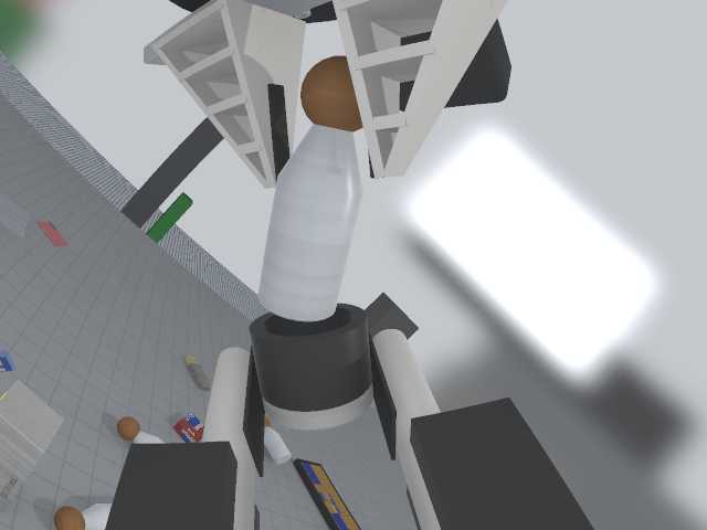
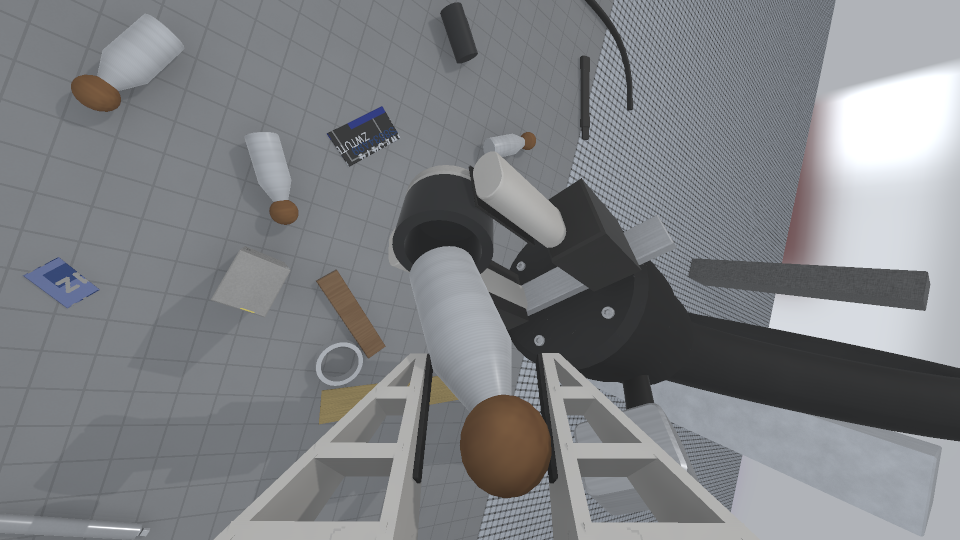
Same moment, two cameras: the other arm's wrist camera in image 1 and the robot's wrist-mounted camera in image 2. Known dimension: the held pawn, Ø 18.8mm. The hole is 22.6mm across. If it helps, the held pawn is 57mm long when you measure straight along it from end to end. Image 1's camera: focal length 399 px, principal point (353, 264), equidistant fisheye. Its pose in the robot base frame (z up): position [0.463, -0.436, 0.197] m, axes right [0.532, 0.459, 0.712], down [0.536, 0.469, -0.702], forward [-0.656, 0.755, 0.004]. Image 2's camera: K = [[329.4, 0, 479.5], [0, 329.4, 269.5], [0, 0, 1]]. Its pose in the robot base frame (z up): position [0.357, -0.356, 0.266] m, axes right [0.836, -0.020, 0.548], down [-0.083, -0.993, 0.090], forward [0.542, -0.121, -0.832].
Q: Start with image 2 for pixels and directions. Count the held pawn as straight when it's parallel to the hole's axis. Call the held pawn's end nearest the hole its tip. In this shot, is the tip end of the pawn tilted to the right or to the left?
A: It's tilted to the left.
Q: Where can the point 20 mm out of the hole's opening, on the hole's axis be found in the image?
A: (435, 306)
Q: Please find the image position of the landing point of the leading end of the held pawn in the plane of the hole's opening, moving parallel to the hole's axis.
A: (444, 258)
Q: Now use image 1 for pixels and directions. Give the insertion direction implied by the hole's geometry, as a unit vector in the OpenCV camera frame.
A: [0.09, 0.98, 0.19]
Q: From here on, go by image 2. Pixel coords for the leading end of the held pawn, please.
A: (442, 271)
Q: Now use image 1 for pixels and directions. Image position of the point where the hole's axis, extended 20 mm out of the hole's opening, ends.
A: (298, 239)
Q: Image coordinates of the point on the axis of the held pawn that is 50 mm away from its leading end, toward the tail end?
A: (342, 87)
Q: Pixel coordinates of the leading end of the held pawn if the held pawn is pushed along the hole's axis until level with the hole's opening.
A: (299, 323)
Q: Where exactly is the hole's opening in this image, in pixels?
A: (307, 319)
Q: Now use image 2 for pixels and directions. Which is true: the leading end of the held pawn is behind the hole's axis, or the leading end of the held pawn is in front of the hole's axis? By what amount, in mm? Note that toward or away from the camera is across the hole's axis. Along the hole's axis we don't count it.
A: Behind, 3.0 mm
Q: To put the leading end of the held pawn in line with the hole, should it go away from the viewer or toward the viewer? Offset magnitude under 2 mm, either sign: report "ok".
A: Toward
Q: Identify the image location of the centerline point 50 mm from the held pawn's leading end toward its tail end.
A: (508, 451)
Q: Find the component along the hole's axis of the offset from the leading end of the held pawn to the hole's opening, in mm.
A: 5.3 mm
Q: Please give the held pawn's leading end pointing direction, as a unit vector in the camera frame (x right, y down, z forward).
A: [-0.32, -0.66, 0.68]
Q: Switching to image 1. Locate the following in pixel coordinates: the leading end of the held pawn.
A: (296, 302)
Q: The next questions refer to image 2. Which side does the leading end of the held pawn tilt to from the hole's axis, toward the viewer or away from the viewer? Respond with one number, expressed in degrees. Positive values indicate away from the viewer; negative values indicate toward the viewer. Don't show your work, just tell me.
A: 7
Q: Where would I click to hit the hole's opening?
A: (443, 250)
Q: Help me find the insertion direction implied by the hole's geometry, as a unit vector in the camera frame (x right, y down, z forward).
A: [0.02, -0.73, 0.68]
